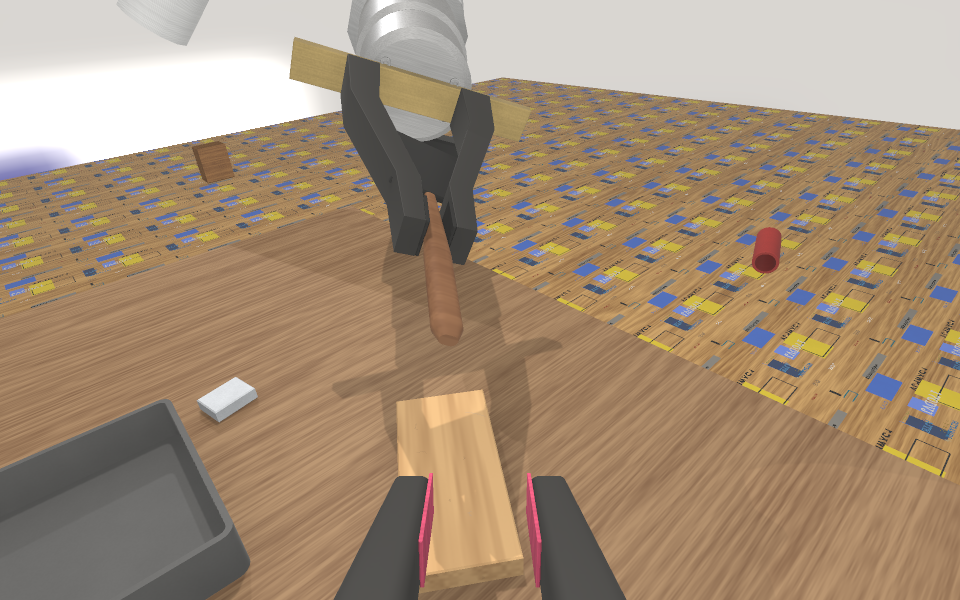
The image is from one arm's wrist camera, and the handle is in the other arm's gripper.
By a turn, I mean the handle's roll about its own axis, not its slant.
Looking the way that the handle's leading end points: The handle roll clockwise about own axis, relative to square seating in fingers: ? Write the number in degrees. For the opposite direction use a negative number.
-10
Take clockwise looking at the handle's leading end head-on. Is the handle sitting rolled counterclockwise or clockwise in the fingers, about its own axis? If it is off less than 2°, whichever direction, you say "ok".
clockwise
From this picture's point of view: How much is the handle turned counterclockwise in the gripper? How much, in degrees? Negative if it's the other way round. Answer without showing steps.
-10
